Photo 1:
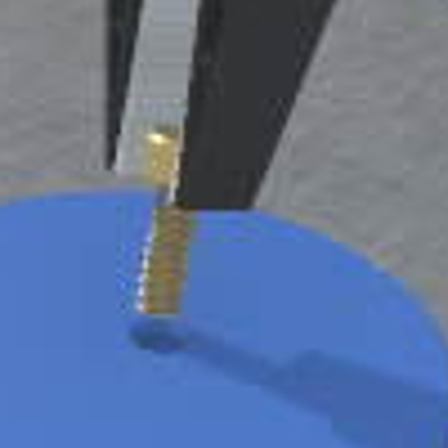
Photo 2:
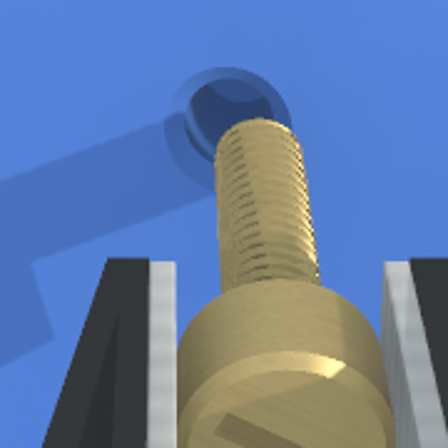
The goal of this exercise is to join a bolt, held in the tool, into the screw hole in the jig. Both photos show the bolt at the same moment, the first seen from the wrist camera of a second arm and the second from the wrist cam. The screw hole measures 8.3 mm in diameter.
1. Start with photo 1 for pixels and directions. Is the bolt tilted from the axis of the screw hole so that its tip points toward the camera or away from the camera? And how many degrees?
Toward, 13°
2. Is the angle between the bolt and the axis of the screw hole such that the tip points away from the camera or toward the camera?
Toward
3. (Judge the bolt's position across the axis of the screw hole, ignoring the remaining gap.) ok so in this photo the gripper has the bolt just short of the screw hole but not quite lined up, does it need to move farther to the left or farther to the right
farther to the right
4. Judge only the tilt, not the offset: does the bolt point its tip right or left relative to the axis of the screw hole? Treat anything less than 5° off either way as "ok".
Left
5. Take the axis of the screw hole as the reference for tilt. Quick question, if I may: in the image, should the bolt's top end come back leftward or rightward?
It should come back 6° leftward.
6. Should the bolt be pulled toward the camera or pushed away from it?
pulled
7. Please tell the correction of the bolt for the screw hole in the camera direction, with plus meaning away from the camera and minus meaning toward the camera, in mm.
-2.9 mm
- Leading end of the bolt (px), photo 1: [156, 310]
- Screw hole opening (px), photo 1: [160, 334]
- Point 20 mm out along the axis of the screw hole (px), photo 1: [168, 237]
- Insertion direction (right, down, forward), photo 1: [-0.03, 0.90, 0.43]
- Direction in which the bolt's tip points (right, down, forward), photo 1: [-0.16, 0.96, 0.23]
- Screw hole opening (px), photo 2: [228, 130]
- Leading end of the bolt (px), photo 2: [258, 154]
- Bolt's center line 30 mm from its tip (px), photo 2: [283, 420]
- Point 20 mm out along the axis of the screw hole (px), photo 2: [208, 231]
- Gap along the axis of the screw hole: 3.2 mm
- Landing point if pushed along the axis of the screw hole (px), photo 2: [260, 140]
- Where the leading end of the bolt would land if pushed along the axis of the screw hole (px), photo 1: [155, 325]
